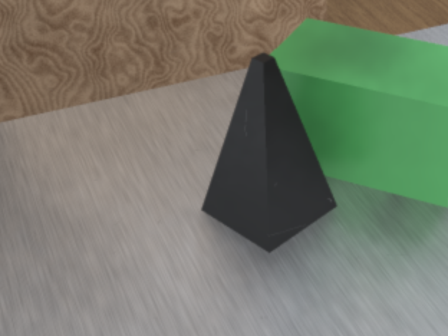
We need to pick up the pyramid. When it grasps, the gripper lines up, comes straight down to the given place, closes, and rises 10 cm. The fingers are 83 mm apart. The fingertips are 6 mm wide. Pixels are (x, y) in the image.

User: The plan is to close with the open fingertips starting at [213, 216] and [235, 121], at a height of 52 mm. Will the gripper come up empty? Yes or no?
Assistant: Yes
